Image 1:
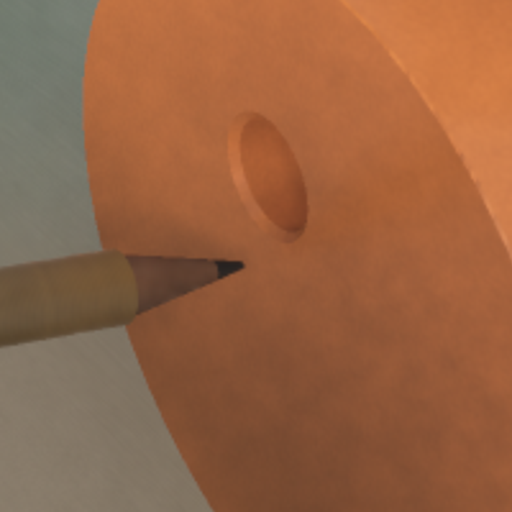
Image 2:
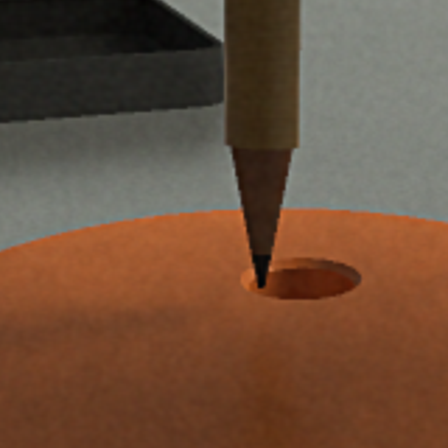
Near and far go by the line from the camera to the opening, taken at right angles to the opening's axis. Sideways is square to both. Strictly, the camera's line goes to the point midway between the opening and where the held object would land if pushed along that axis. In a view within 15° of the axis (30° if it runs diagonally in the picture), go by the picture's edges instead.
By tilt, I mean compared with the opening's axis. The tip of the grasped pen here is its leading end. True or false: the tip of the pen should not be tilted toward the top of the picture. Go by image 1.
False
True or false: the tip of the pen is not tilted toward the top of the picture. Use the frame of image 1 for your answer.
True
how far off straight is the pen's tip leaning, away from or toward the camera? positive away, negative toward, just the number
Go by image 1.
+5°
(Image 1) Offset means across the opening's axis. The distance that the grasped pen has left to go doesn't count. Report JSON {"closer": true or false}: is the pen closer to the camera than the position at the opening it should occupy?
{"closer": false}
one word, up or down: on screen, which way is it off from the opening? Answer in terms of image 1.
down
